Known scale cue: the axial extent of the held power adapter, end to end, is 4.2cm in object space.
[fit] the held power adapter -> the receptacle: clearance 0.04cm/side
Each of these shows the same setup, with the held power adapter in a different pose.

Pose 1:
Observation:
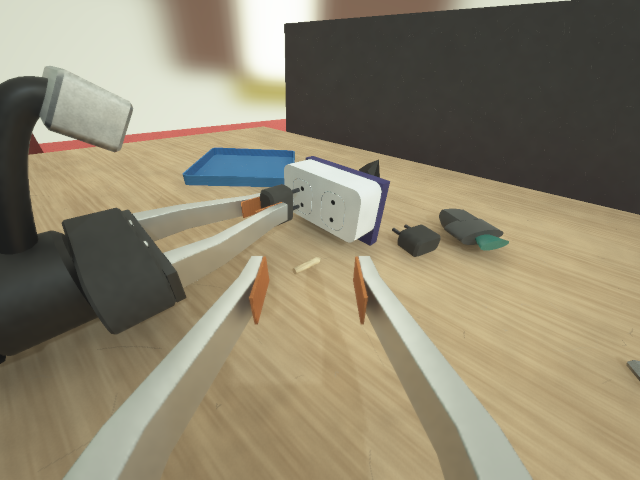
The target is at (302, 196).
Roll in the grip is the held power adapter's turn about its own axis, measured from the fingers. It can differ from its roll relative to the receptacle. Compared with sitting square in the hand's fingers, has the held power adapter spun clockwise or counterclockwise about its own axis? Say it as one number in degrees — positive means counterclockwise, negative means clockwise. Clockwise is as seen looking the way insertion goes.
0

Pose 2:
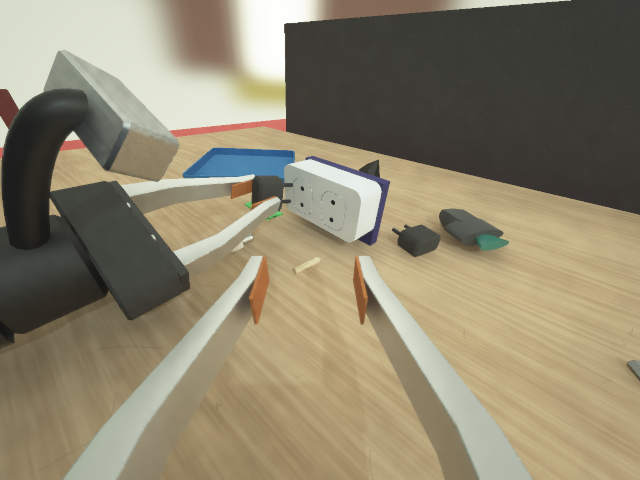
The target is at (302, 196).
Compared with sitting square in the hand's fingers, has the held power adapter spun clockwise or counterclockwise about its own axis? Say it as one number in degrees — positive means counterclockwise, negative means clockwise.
20
